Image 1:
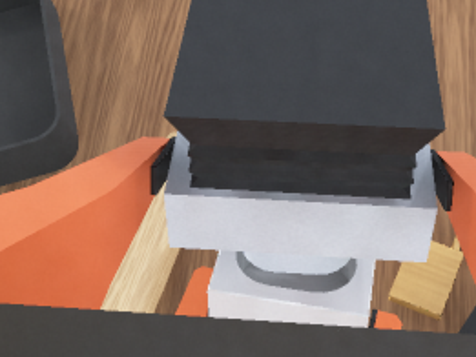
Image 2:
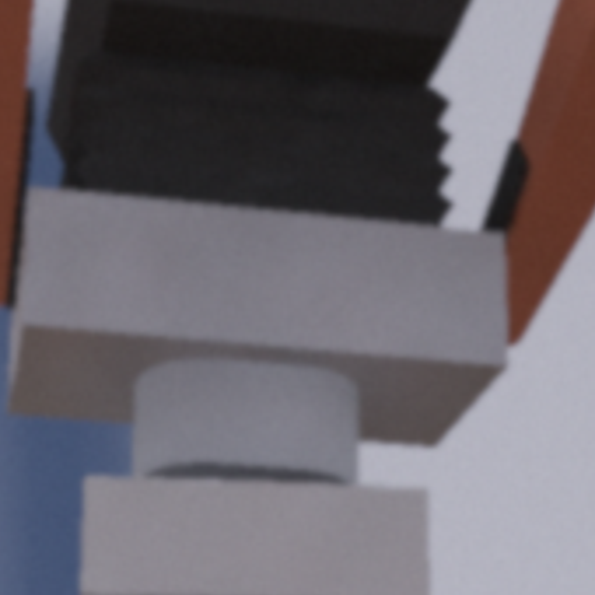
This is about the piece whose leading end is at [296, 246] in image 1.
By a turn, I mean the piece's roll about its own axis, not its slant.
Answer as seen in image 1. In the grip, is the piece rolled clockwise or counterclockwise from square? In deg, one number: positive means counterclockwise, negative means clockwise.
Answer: 0.0

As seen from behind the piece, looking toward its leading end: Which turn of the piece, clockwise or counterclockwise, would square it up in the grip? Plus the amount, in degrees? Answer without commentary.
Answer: 0.0 deg
